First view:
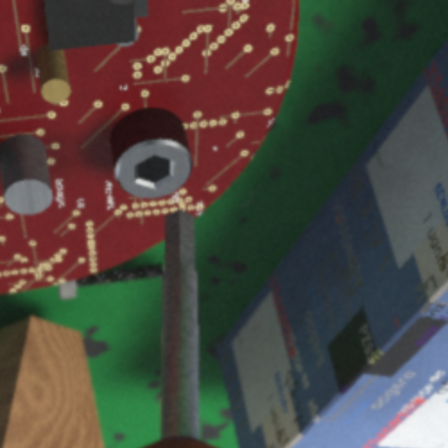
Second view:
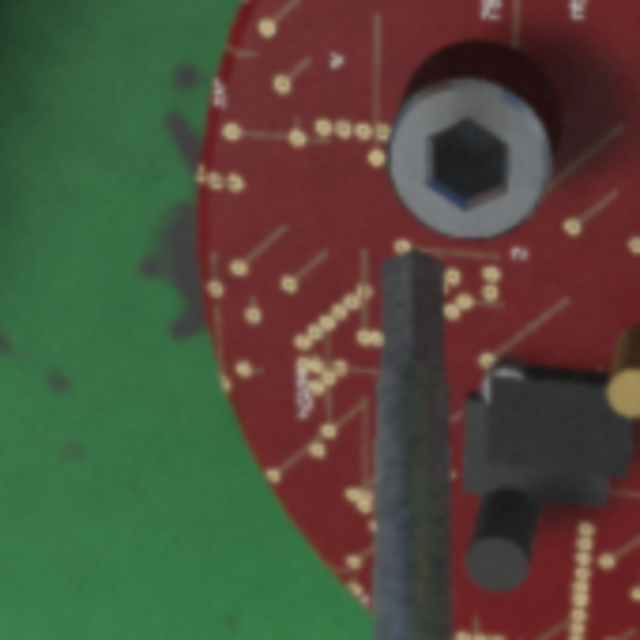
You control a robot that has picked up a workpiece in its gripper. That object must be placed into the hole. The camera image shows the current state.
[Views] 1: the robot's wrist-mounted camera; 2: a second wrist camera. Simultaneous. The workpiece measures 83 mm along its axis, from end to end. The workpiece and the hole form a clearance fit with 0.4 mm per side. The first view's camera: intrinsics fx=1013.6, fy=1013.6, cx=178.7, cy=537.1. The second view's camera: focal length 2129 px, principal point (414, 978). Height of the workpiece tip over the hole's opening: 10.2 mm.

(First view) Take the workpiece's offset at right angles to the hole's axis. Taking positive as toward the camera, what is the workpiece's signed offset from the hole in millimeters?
+1.6 mm
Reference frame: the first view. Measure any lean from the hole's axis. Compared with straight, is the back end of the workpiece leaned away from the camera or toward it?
Toward the camera
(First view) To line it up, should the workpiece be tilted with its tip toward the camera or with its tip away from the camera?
Tilt it 10.7° with its tip toward the camera.
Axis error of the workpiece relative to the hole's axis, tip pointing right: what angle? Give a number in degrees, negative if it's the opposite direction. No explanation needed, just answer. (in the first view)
7.9
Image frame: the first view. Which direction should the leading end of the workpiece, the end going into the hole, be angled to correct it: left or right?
left
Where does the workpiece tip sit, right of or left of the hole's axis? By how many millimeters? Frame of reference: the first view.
right, 1.9 mm
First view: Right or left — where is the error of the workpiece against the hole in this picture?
Right
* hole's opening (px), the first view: (154, 171)
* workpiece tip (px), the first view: (179, 220)
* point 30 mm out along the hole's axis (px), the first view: (193, 361)
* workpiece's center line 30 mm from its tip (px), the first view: (179, 402)
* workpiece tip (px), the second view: (413, 273)
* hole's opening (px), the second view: (467, 165)
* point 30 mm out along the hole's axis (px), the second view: (382, 435)
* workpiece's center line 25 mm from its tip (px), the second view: (413, 585)
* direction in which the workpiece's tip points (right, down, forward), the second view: [0.00, -0.83, 0.55]
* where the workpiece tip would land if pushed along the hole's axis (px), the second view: (440, 191)
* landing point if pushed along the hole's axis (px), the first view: (166, 160)
